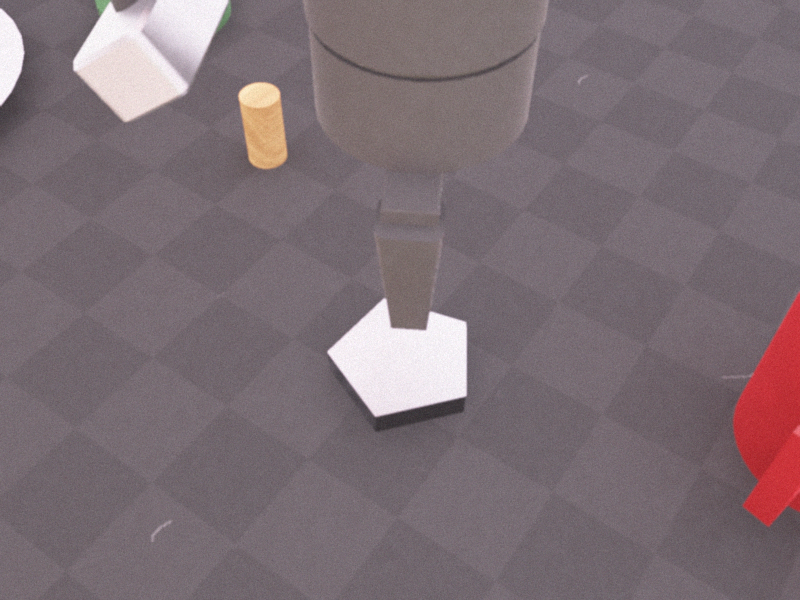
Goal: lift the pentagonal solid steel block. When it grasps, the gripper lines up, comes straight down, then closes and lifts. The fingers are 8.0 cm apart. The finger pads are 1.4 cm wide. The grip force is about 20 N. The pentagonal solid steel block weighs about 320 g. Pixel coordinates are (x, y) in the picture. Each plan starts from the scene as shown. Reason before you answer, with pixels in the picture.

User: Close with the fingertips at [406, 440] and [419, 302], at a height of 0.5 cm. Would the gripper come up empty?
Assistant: Way in: clear.
The fingers overlap it by 0.8 cm from their tips.
Width at the pads: 6.1 cm
Once gripped, the pads press on it about 20° from head-on.
Weight: about 320 g
Center of mass: [403, 363], 0.5 cm horizontally from the middle of where it's gripped
The pads can hold that.
Answer: No.

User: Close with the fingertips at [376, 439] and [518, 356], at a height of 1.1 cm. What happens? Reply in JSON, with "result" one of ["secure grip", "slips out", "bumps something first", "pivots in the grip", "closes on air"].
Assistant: Way in: clear.
The fingers overlap it by 0.3 cm from their tips.
They meet a corner or a slope.
That's too steep for friction to hold.
Answer: {"result": "slips out"}

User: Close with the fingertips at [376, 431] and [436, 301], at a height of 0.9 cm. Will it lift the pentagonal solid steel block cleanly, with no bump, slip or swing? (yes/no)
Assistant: Way in: clear.
The fingers overlap it by 0.5 cm from their tips.
Width at the pads: 6.4 cm
Once gripped, the pads press on it head-on.
Weight: about 320 g
Center of mass: [403, 363], 0.3 cm horizontally from the middle of where it's gripped
The pads can hold that.
Answer: yes

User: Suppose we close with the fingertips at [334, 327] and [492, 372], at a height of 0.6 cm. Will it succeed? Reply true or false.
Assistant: Way in: clear.
The fingers overlap it by 0.8 cm from their tips.
Width at the pads: 5.7 cm
Once gripped, the pads press on it about 20° from head-on.
Weight: about 320 g
Center of mass: [403, 363], 1.0 cm horizontally from the middle of where it's gripped
The pads can hold that.
Answer: true

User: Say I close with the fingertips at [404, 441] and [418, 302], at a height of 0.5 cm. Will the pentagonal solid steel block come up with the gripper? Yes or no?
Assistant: Way in: clear.
The fingers overlap it by 0.9 cm from their tips.
Width at the pads: 6.1 cm
Once gripped, the pads press on it about 20° from head-on.
Weight: about 320 g
Center of mass: [403, 363], 0.4 cm horizontally from the middle of where it's gripped
The pads can hold that.
Answer: Yes

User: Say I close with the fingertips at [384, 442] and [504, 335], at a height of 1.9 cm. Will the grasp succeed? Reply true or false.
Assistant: Way in: clear.
Between the pads: nothing. They close 0.5 cm short of it.
Answer: false

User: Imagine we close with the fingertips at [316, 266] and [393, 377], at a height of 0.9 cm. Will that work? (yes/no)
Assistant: Way in: a finger hits the pentagonal solid steel block at [406, 371].
Answer: no

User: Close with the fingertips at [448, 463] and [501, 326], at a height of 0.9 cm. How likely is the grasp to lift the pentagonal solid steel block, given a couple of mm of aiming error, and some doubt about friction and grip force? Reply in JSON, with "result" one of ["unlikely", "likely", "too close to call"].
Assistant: Way in: clear.
The fingers overlap it by 0.5 cm from their tips.
They meet a corner or a slope.
That's too steep for friction to hold.
Answer: {"result": "unlikely"}
